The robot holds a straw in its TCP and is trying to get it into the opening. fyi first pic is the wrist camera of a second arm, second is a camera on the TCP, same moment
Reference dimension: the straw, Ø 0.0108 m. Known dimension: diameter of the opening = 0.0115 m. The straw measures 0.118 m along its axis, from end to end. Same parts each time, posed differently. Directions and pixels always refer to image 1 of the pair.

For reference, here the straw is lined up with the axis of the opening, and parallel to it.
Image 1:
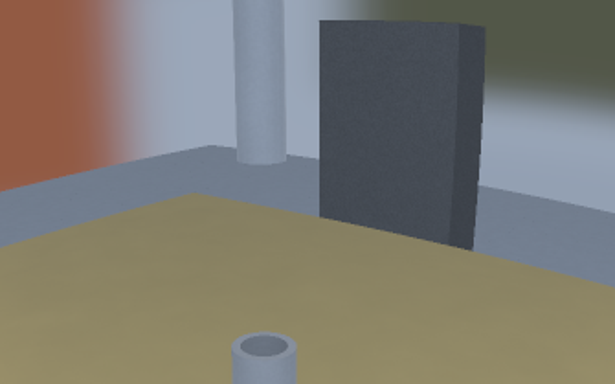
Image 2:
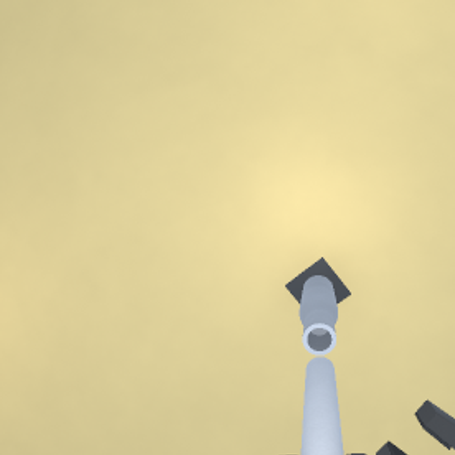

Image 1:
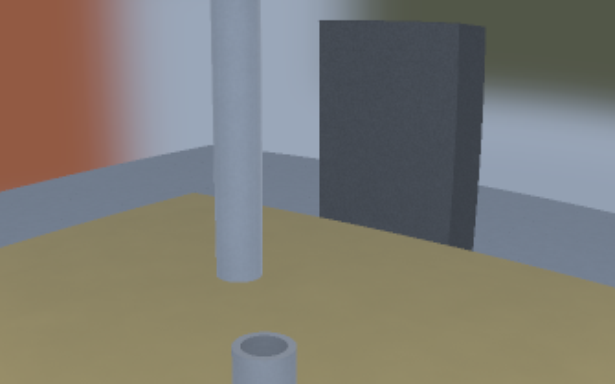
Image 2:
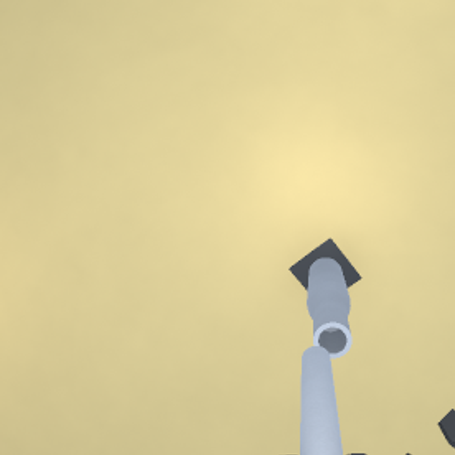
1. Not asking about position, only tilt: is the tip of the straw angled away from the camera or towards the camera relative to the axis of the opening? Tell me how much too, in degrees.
1 deg away
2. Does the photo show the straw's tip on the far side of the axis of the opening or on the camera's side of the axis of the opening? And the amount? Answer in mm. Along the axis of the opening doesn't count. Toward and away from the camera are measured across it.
4 mm to the far side
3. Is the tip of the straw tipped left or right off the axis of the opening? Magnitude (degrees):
1 deg left
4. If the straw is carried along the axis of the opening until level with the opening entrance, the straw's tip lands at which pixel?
[241, 338]
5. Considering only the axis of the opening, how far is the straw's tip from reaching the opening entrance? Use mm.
17 mm

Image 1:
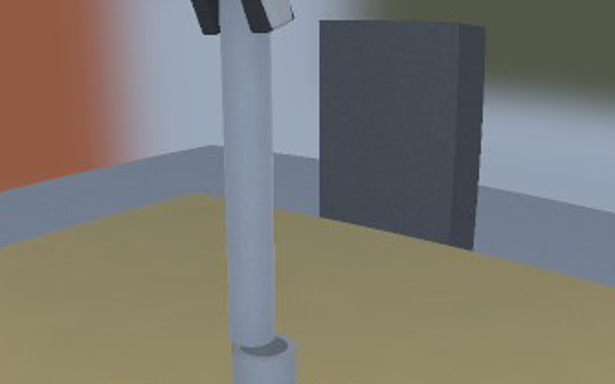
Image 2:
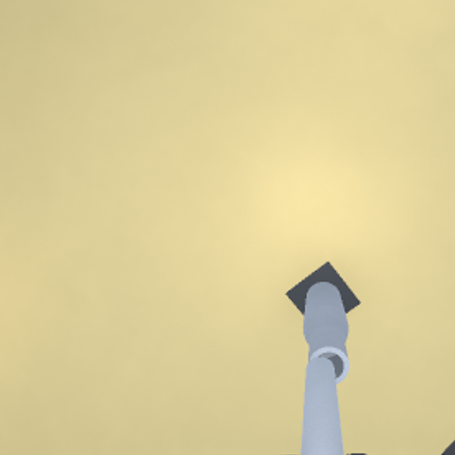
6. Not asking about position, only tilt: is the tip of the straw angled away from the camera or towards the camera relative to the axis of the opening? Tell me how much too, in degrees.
0 deg
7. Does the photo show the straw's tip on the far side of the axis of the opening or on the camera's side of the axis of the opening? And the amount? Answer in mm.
2 mm to the far side
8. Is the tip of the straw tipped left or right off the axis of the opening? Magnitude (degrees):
0 deg
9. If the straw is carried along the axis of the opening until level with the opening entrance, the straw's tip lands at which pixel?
[252, 342]
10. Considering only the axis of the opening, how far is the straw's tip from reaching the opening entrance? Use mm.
1 mm

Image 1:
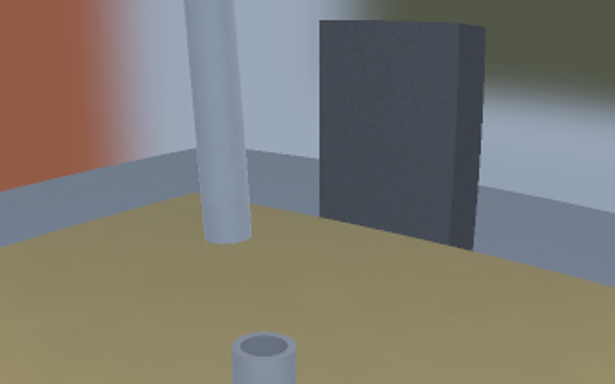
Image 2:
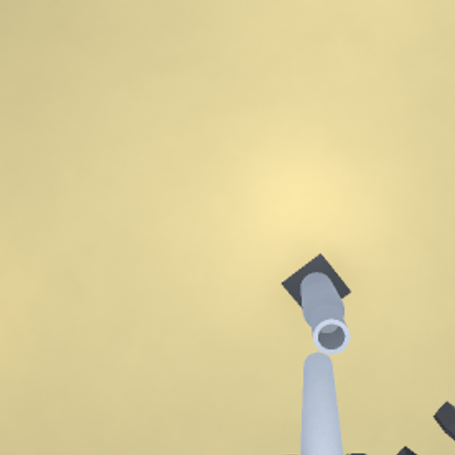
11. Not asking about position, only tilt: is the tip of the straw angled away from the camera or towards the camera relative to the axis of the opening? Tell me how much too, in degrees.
0 deg
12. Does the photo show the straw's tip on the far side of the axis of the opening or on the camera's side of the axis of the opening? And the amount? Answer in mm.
2 mm to the far side
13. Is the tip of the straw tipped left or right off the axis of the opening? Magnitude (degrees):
3 deg right
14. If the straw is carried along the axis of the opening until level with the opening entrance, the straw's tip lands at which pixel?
[231, 341]
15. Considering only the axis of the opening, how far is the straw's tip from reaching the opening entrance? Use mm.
27 mm

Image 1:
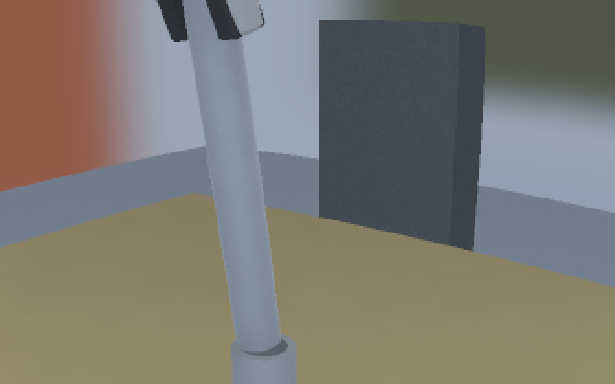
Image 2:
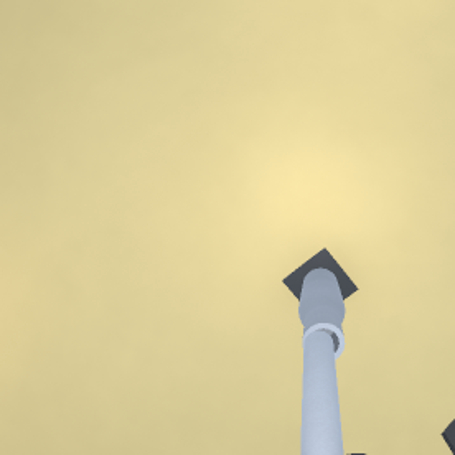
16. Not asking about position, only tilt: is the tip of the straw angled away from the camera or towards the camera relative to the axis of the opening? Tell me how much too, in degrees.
6 deg away
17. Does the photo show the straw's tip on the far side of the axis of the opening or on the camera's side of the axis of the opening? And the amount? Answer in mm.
1 mm to the far side
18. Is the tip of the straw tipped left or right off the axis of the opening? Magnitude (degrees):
6 deg right
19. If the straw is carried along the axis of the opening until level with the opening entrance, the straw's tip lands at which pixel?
[258, 343]
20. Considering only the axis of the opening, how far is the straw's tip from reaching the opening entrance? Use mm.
1 mm

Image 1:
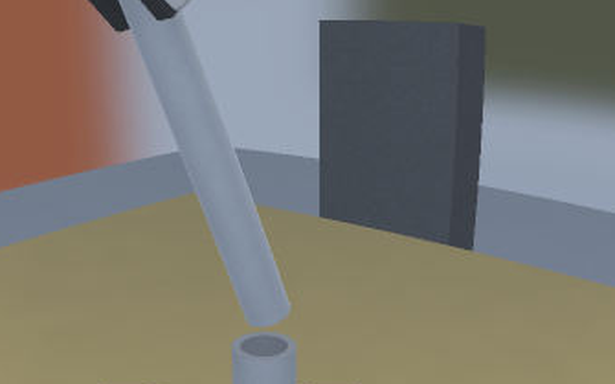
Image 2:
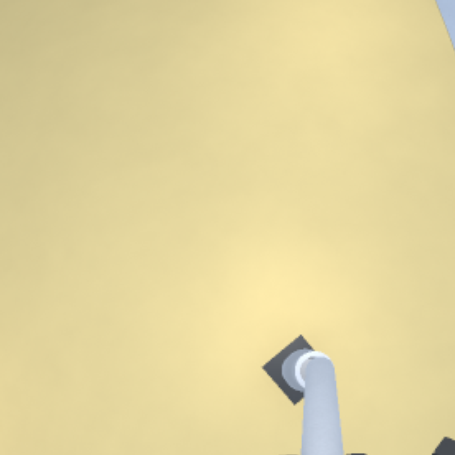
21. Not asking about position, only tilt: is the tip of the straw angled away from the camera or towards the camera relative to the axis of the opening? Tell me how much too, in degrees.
8 deg away
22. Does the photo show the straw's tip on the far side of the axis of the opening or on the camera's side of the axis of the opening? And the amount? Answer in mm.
1 mm to the camera's side
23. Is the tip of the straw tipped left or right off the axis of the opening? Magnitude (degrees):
17 deg right
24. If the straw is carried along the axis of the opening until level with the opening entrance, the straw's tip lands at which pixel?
[268, 347]
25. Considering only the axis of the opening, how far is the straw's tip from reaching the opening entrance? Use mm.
9 mm
